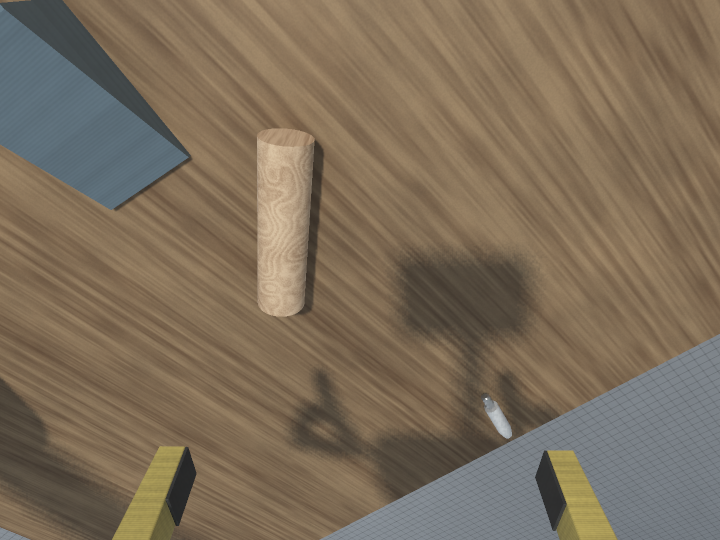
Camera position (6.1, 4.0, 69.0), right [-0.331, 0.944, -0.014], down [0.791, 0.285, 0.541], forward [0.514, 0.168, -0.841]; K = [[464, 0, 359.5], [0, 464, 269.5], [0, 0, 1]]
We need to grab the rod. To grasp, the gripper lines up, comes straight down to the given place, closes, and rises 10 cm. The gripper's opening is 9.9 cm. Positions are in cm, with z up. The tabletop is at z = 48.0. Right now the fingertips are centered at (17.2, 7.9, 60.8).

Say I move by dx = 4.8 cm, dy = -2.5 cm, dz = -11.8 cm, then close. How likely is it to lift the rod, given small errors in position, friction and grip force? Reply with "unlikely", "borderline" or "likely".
unlikely

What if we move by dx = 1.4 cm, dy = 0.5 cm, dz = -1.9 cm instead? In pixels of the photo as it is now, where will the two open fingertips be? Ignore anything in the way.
(218, 439) and (512, 442)

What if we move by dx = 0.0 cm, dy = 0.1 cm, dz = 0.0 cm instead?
(196, 461) and (542, 464)

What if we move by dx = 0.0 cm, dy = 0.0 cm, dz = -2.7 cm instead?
(217, 390) and (514, 392)

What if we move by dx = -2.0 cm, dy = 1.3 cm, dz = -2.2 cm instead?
(268, 370) and (589, 372)

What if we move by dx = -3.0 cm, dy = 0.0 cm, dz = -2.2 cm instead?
(230, 336) and (570, 338)

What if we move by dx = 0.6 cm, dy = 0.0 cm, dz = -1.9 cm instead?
(208, 419) and (512, 422)

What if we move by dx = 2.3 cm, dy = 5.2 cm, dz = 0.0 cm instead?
(339, 534) and (640, 538)
